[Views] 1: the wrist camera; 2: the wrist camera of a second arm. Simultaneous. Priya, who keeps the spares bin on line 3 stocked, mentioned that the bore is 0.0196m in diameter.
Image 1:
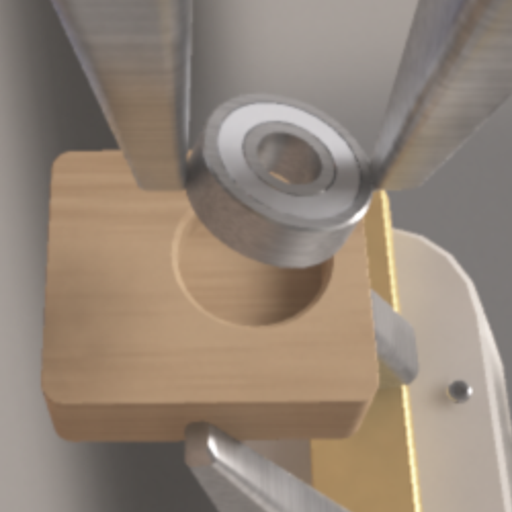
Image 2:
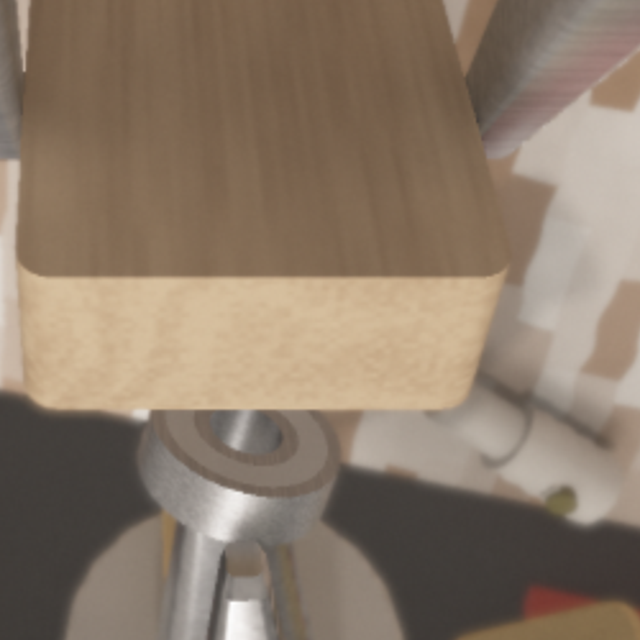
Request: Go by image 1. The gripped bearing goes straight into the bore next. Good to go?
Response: No. Swing the gripped bearing's tail end 14 degrees to the left and 15 degrees toward the viewer, pivoting on its leading end. Shift the gripped bearing 0.9 mm to the left and 4.5 mm away from the viewer. Then slide it straight in.

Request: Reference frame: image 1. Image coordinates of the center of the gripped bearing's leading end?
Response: [269, 195]

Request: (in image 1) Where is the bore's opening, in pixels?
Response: [252, 254]

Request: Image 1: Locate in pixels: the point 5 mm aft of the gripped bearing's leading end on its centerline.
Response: [285, 166]

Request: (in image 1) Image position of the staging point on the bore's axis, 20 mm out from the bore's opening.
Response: [263, 178]

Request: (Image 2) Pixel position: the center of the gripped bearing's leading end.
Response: [246, 429]

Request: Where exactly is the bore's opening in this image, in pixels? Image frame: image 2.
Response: [212, 266]

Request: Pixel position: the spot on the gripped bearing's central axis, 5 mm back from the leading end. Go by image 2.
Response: [233, 468]

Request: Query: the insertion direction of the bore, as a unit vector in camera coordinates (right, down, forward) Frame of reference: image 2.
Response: [0.00, -0.71, -0.70]

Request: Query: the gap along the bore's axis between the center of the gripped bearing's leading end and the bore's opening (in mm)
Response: 24.3

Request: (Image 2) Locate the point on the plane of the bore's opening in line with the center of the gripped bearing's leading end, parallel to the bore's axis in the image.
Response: [266, 267]

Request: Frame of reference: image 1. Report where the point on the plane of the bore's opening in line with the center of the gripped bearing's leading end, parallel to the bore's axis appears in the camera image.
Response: [255, 286]
